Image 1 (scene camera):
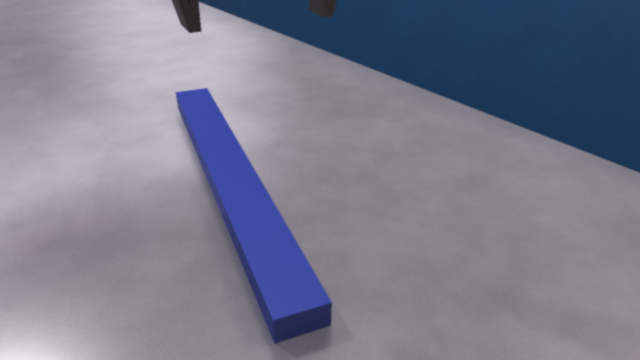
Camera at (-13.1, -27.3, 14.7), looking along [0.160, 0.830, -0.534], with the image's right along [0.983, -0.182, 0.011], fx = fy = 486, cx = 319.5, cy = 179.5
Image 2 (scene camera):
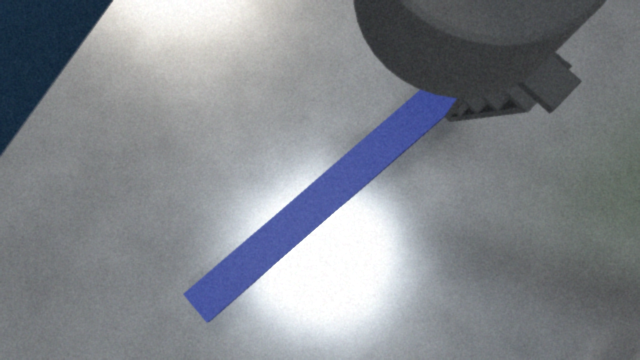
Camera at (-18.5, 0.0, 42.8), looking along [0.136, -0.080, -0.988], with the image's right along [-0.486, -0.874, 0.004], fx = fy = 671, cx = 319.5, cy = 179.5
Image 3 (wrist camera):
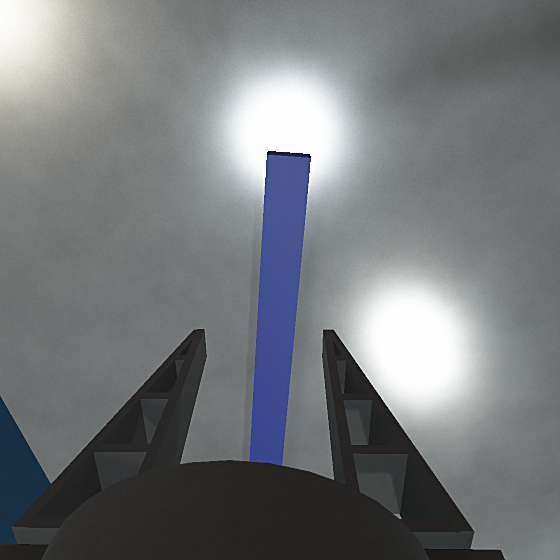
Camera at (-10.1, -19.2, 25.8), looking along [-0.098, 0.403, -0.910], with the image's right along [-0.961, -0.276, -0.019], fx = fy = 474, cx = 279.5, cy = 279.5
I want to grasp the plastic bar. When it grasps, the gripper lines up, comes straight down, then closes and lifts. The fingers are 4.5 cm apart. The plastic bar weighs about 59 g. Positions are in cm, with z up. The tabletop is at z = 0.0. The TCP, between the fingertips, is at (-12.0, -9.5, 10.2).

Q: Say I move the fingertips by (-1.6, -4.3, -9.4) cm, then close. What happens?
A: A finger hits the plastic bar on the way in.

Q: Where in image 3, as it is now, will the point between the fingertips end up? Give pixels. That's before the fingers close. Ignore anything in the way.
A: (323, 190)

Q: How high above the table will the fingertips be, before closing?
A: 0.9 cm

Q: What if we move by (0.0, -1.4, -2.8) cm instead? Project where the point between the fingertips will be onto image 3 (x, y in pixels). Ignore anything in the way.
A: (276, 280)

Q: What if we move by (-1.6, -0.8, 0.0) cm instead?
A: (309, 335)

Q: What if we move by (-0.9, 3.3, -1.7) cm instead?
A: (265, 388)

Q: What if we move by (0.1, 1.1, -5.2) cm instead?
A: (261, 304)
